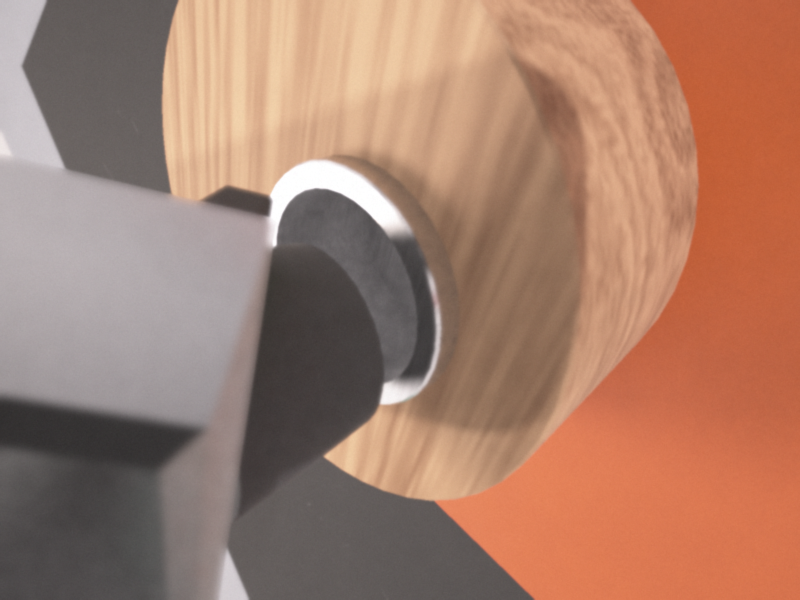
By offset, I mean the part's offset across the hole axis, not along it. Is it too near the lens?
No
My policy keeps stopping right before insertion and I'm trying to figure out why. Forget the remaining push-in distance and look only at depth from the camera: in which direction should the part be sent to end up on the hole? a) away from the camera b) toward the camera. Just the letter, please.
b
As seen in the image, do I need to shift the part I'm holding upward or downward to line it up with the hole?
upward
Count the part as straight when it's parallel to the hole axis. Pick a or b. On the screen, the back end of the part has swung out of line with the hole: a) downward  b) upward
b
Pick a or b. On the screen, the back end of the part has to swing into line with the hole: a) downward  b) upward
a
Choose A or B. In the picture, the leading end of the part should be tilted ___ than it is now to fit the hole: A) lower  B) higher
B
